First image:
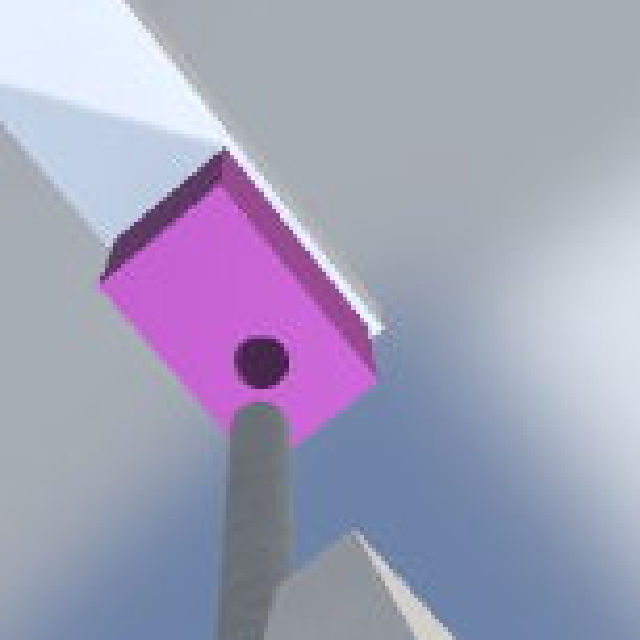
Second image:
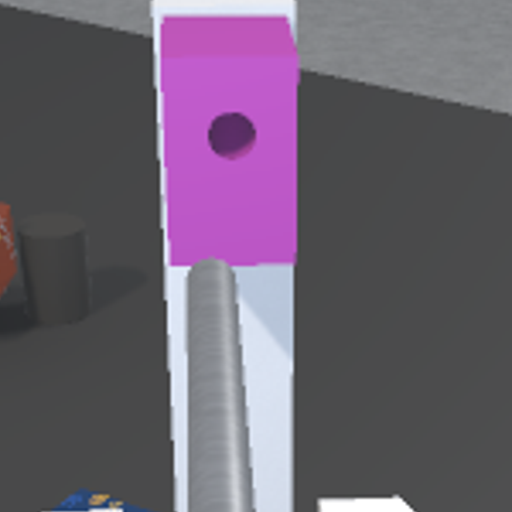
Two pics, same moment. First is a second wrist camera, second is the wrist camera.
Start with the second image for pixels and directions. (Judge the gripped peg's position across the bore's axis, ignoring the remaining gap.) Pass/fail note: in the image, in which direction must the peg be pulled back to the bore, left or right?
Right
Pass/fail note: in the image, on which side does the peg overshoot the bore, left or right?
Left
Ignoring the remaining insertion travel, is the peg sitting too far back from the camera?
Yes.
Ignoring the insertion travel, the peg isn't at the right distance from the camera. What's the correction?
Bring it closer to the camera.
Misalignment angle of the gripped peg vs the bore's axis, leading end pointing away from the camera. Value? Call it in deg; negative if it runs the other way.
0
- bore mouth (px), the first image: [261, 362]
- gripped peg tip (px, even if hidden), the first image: [260, 426]
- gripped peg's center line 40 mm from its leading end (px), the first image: [255, 622]
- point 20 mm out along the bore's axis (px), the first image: [260, 422]
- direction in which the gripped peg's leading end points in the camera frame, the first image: [-0.03, -0.48, 0.88]
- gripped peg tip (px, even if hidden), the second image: [211, 279]
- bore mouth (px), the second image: [232, 136]
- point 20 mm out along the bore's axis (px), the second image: [237, 190]
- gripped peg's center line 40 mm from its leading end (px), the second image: [219, 472]
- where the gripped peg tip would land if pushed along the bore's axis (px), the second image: [206, 167]
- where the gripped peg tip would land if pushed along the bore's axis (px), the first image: [262, 315]
